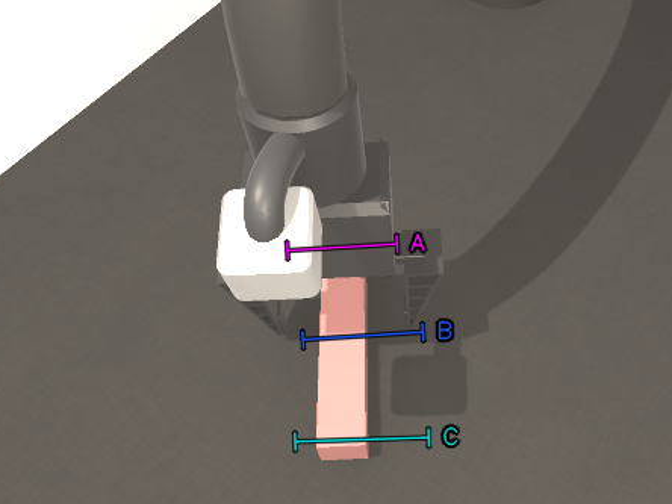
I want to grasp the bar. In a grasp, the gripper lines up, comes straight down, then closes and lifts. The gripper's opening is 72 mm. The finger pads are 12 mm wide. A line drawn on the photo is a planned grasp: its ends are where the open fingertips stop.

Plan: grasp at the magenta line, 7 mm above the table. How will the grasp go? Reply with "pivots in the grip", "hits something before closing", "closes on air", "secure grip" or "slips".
closes on air
